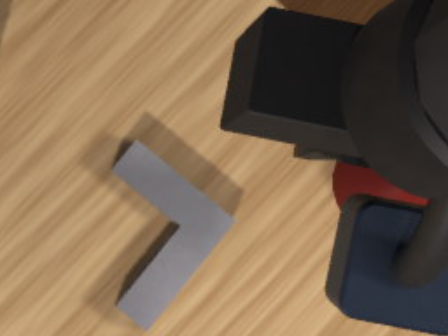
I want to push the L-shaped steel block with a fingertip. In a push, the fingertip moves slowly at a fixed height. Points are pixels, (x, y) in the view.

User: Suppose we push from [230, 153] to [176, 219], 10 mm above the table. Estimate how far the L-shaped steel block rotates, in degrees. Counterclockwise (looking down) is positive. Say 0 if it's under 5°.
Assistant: 0
